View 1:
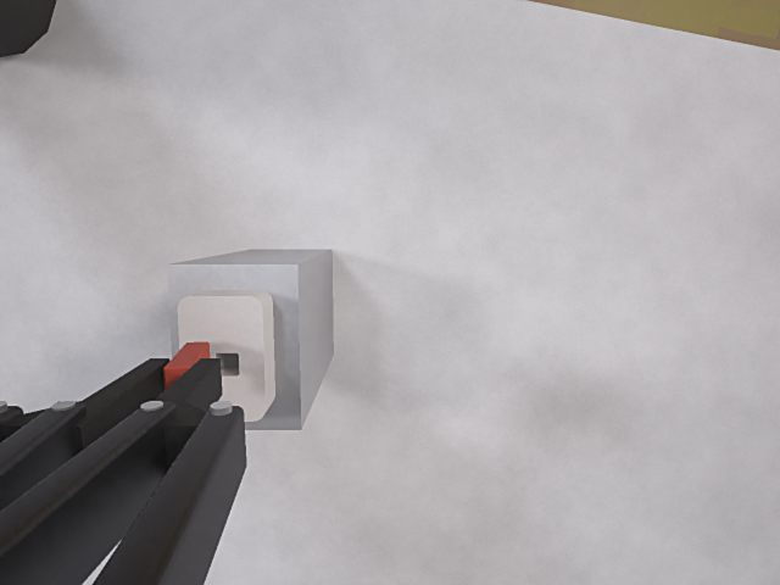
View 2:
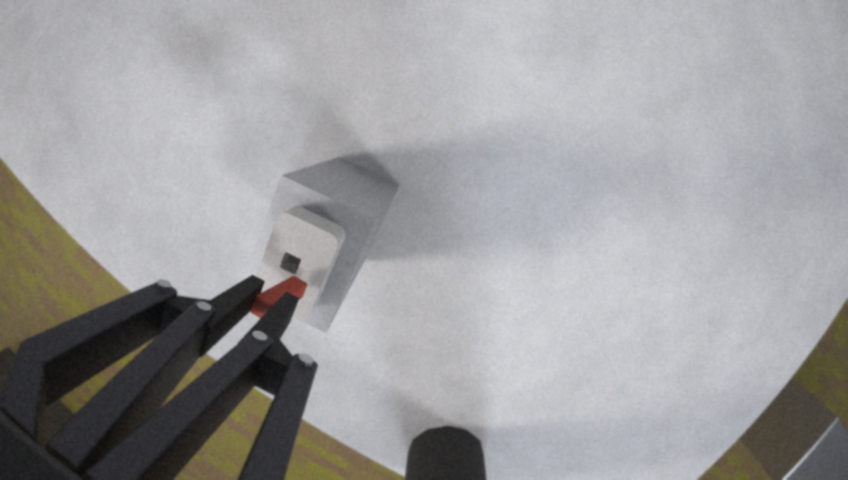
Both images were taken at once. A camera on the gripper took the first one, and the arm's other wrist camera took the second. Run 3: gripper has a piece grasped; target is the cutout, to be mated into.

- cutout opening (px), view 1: (227, 364)
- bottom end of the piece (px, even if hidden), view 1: (198, 352)
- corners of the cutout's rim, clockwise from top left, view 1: (215, 353), (238, 353), (239, 376), (216, 376)
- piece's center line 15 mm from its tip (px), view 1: (189, 364)
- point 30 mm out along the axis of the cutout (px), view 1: (196, 390)
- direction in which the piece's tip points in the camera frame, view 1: [-0.17, -0.13, 0.98]
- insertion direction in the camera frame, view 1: [0.00, -0.13, 0.99]
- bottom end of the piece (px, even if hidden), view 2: (298, 286)
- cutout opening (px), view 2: (290, 263)
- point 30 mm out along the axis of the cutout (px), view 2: (265, 287)
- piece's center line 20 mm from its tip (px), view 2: (275, 299)
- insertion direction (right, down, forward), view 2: [0.03, -0.24, 0.97]
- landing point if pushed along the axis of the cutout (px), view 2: (302, 281)
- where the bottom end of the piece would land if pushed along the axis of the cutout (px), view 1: (203, 349)
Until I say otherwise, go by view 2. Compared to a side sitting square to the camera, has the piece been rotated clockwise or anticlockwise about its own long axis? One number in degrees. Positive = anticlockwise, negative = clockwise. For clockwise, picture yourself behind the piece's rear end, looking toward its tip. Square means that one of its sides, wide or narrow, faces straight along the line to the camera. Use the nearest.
33
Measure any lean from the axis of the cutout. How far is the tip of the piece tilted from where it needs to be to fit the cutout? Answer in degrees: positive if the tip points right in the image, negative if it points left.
+9°
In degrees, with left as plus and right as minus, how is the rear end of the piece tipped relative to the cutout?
+9°
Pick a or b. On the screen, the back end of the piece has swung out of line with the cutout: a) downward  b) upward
b
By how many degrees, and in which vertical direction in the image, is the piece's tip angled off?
5° down
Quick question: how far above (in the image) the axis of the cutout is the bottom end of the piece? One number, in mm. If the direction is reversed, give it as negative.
-8.6
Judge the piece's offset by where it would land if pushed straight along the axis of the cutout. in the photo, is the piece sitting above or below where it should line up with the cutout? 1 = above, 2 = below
2
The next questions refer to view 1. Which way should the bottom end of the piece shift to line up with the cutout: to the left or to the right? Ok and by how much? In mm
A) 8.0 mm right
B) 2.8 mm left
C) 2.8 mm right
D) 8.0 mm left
A
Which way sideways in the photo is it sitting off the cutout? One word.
left
